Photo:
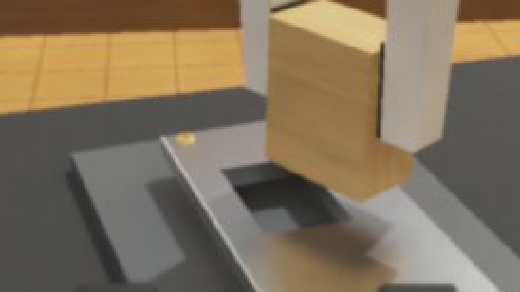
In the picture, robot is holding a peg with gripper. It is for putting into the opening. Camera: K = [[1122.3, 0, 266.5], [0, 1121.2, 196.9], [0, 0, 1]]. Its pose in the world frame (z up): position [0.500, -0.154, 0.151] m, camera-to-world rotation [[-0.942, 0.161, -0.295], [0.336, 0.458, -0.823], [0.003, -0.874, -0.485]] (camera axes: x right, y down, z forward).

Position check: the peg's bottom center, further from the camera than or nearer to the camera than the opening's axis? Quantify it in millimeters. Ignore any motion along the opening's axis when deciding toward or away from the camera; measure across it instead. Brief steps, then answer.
Bottom at (336,168), opening at (283,193)
Gap along the axis ≈ 10.0 mm
Pushed straight in, it lands at (335,204)
Its miss has a component of 9.7 px nearer to the camera
Scale that way ≈ 1.97 px/mm
Offset = 9.7 / 1.97 = 4.9 mm
=> 4.9 mm nearer

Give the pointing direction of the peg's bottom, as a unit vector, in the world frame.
[0.03, 0.00, -1.00]

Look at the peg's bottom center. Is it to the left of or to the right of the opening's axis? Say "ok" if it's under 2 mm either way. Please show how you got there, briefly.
Bottom at (336,168), opening at (283,193)
Gap along the axis ≈ 10.0 mm
Pushed straight in, it lands at (335,204)
Its miss has a component of 51.5 px to the right
Scale that way ≈ 4.07 px/mm
Offset = 51.5 / 4.07 = 12.7 mm
=> Right

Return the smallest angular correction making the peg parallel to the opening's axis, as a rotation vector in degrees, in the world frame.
[0, 2, 0]

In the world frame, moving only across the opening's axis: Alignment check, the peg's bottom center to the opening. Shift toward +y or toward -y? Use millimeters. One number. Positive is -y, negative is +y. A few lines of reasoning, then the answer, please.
Move to the right ≈ -12.7 mm, along [-0.93, 0.38, 0.00]
Move further from the camera ≈ 4.9 mm, along [-0.38, -0.93, 0.00]
y: -12.7 × 0.38 + 4.9 × -0.93 = -9.4 mm
=> +9.4

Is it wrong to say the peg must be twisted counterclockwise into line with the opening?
Yes

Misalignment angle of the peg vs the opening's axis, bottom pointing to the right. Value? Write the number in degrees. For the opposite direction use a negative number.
-1

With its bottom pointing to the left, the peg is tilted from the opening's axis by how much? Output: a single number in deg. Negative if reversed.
+1
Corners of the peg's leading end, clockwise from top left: (264,157), (315,136), (410,178), (360,203)
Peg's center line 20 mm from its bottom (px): (341,91)
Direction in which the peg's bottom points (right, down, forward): [-0.03, 0.88, 0.48]
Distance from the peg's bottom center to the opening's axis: 13.6 mm
